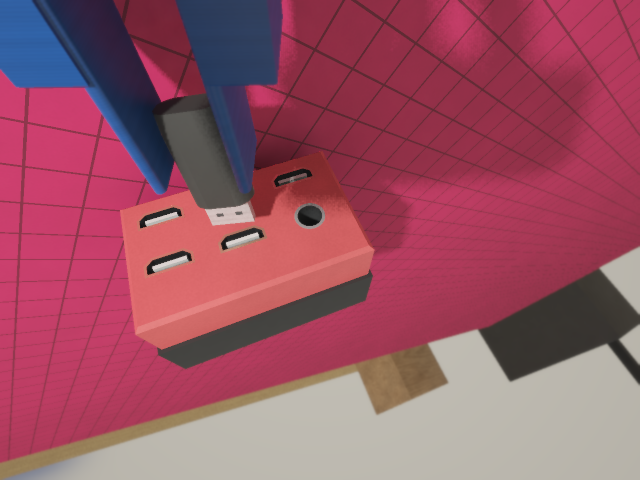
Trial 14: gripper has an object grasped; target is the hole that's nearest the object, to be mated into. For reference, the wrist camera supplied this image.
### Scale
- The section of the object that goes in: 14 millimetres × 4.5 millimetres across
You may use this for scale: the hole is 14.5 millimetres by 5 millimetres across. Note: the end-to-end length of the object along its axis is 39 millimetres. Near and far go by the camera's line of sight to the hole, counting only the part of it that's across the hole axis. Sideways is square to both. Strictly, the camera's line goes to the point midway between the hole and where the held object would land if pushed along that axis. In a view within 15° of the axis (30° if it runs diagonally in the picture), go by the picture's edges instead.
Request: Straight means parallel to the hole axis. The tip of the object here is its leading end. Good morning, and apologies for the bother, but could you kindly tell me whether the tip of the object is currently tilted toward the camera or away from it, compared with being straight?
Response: Toward

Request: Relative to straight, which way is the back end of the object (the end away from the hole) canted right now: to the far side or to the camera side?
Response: Far side

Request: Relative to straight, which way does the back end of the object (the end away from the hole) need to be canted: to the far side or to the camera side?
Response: Camera side

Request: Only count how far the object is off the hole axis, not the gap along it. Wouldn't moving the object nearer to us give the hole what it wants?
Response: Yes

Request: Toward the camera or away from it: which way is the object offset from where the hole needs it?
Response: Away

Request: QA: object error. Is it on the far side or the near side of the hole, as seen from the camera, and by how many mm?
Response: Far side, 3.4 mm

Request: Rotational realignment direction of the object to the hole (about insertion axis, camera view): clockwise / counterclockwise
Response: counterclockwise

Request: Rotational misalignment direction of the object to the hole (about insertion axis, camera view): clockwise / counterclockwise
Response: clockwise
